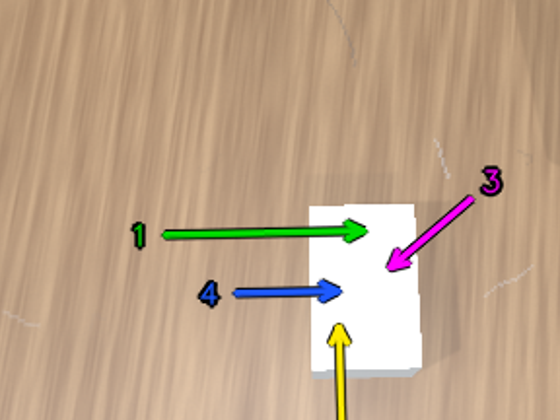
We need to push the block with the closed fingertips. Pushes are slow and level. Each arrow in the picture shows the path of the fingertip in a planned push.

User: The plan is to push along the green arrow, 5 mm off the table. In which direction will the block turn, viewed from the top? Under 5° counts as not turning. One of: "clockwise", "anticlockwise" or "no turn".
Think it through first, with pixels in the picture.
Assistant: The push goes from (165, 235) to (362, 230).
In the picture, it goes mostly right.
The center of mass is at (361, 294). Projected to the push's height, it's at (360, 298).
The push's line passes above the center of mass.
Pushing right, above the center of mass, turns it clockwise.
Answer: clockwise
